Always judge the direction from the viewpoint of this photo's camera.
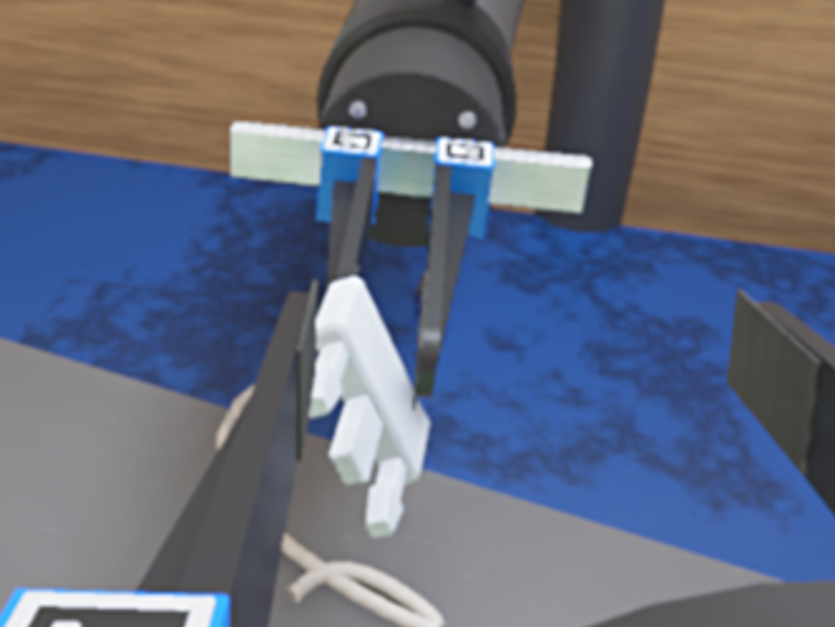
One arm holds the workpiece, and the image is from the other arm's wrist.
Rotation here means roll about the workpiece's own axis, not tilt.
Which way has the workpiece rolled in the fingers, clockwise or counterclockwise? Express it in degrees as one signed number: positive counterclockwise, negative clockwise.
28
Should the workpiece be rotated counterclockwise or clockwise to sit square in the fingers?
clockwise
